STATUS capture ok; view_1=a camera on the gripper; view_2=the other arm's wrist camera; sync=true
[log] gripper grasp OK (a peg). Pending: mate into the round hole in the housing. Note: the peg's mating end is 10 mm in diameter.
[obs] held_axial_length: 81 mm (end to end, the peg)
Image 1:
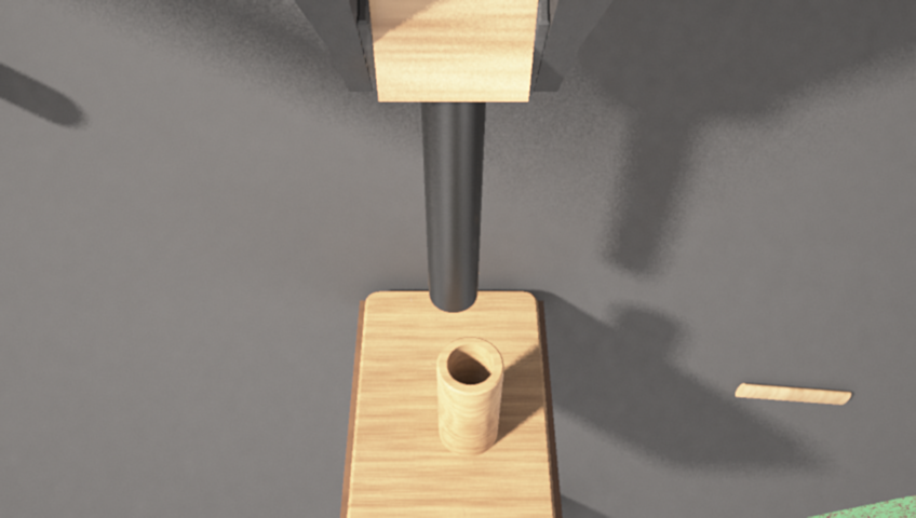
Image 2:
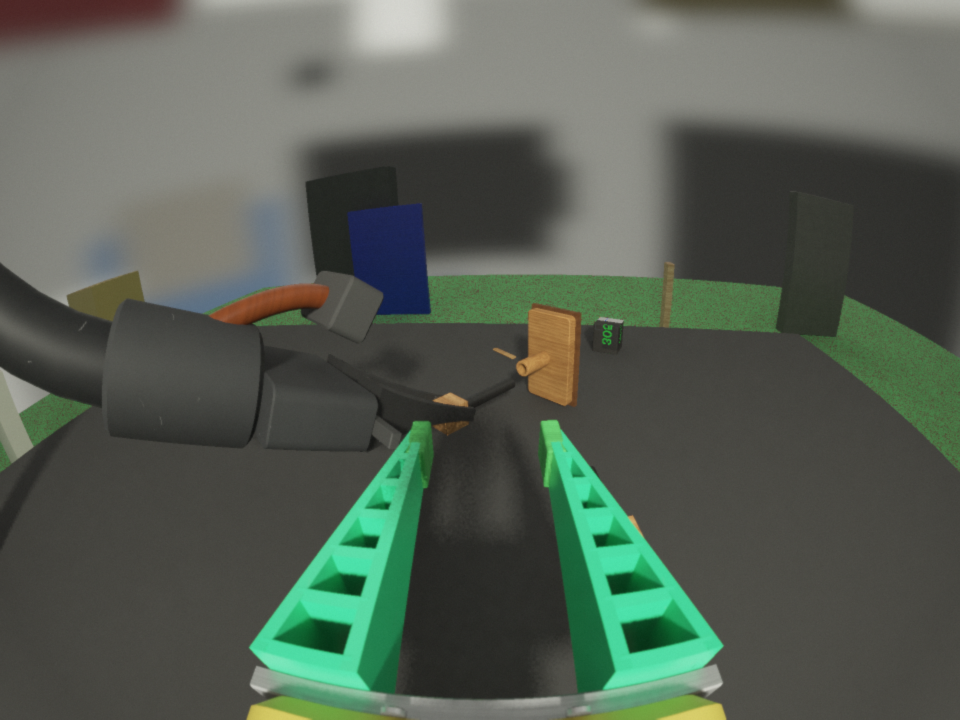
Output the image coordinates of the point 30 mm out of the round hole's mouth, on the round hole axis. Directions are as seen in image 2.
(498, 380)

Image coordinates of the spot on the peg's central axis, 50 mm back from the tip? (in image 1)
(453, 102)

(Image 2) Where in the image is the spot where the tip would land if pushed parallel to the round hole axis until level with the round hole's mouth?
(525, 375)

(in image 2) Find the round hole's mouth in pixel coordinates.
(522, 368)

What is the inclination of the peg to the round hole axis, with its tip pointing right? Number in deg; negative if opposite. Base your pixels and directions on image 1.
0

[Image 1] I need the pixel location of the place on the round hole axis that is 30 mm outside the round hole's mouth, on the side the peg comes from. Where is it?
(473, 282)

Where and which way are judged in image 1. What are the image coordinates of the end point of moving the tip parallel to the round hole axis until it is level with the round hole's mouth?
(453, 342)

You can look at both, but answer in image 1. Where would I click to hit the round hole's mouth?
(470, 364)

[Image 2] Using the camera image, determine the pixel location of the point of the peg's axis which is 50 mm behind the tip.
(468, 404)

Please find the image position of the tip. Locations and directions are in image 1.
(453, 292)

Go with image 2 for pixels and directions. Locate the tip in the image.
(511, 382)

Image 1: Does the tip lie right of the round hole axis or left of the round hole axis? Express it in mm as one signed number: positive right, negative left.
-3.8

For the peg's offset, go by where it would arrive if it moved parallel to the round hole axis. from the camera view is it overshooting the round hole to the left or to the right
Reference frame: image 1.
to the left

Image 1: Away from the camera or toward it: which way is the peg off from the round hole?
away

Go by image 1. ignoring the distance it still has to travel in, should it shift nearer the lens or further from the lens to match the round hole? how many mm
nearer the lens, 5.5 mm

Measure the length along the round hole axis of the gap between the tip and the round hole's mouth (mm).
18.9 mm
